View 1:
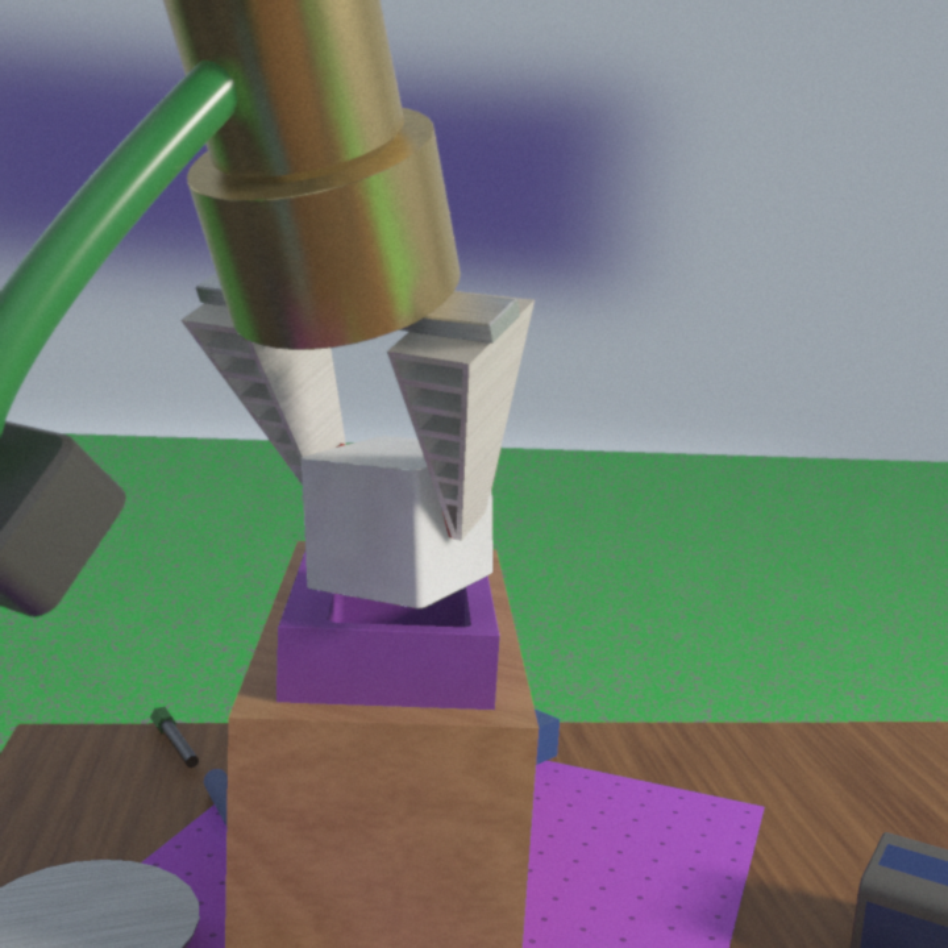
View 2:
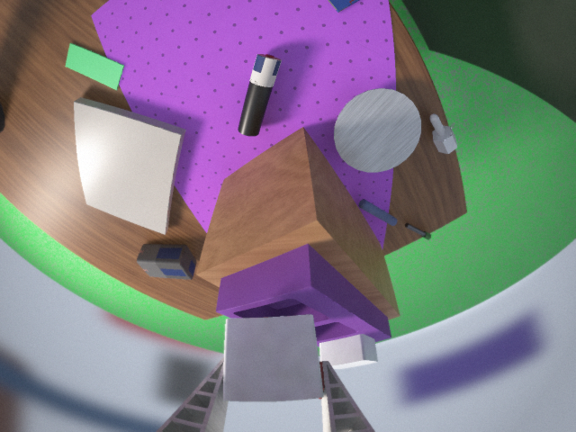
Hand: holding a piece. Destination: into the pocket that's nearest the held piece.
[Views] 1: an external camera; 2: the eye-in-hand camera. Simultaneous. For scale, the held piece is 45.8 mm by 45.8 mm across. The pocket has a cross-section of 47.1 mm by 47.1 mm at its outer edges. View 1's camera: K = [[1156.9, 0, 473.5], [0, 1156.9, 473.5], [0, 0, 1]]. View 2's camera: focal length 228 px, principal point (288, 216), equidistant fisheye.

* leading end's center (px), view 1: (401, 579)
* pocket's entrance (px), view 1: (400, 602)
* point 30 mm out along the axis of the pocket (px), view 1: (404, 517)
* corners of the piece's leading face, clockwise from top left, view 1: (304, 587), (385, 554), (495, 571), (420, 609)
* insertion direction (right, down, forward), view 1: [-0.06, 0.98, 0.20]
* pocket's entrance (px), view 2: (282, 317)
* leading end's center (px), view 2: (272, 330)
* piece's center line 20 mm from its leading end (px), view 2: (273, 362)
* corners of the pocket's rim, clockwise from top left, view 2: (231, 313), (292, 297), (331, 318), (276, 330)
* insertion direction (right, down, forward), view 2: [-0.01, -0.72, 0.70]
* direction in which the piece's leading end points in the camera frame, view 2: [-0.07, -0.69, 0.72]
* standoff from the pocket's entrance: 11 mm
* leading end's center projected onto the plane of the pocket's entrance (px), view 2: (272, 313)
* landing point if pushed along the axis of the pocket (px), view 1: (400, 611)
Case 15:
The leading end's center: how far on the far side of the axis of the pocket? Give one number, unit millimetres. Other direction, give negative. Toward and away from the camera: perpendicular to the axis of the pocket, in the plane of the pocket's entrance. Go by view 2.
-8
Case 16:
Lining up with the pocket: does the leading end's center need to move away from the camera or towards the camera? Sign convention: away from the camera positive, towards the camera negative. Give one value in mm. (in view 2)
8
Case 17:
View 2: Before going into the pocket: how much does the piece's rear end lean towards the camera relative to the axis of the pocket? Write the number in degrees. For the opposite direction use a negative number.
2.4
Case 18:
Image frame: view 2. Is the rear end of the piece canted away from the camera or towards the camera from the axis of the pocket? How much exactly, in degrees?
2.4° towards
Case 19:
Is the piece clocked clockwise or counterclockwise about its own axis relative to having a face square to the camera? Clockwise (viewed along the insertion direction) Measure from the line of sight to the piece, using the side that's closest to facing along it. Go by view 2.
counterclockwise
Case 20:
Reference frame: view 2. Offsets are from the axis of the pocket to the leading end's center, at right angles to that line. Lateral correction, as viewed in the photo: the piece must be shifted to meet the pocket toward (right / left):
Right
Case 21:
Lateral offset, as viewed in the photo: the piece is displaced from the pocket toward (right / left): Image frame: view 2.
Left
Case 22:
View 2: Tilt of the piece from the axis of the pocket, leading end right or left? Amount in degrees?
3.5° left
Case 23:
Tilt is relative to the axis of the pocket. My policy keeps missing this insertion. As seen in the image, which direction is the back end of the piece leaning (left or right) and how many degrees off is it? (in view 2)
Right, 3.5 degrees
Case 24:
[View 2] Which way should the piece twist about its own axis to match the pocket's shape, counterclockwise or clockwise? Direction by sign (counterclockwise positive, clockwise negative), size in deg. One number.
33.9
